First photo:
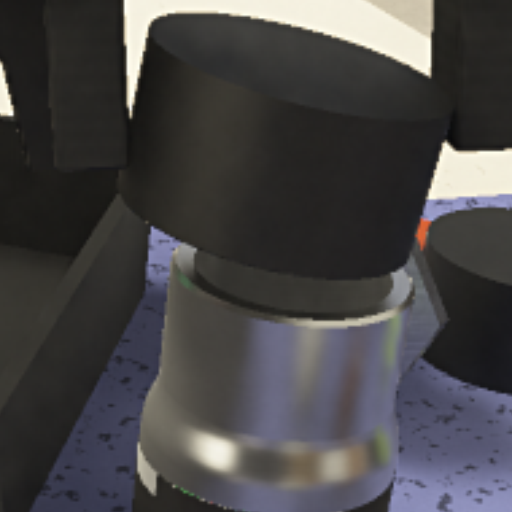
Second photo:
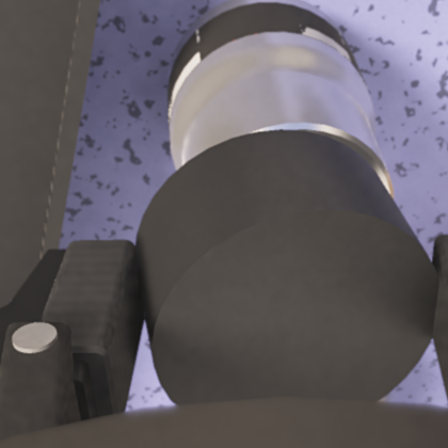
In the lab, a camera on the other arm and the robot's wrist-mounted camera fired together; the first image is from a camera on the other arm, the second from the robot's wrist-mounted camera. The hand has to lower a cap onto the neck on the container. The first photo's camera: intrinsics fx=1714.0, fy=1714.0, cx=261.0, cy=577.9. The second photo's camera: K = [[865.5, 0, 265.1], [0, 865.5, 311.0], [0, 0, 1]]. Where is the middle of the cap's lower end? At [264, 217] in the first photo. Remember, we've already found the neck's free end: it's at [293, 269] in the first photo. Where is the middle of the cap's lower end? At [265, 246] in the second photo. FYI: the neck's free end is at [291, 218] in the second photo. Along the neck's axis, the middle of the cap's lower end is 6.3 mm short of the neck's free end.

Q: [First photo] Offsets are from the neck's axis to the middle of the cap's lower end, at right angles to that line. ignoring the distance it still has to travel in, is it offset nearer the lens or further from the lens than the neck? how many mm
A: nearer the lens, 0.8 mm

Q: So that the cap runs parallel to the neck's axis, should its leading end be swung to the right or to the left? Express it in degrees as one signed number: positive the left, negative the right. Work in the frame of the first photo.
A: -6

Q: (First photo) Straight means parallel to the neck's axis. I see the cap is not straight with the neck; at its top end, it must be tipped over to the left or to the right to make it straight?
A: It must be tipped to the left.

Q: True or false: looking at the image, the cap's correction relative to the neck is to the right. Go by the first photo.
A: True

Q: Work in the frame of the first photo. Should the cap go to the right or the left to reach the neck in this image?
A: The right
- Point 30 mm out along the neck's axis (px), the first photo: [329, 21]
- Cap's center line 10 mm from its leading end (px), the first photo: [284, 137]
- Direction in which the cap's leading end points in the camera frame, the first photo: [-0.23, 0.84, 0.49]
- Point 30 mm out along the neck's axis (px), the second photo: [325, 367]
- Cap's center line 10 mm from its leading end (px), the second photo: [283, 291]
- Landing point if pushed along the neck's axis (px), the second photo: [260, 220]
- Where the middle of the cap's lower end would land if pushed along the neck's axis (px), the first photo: [258, 267]

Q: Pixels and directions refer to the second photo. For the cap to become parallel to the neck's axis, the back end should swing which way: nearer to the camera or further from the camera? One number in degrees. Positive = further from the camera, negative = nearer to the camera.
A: 0

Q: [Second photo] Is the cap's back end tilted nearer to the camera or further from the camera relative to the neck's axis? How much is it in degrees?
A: 0 degrees
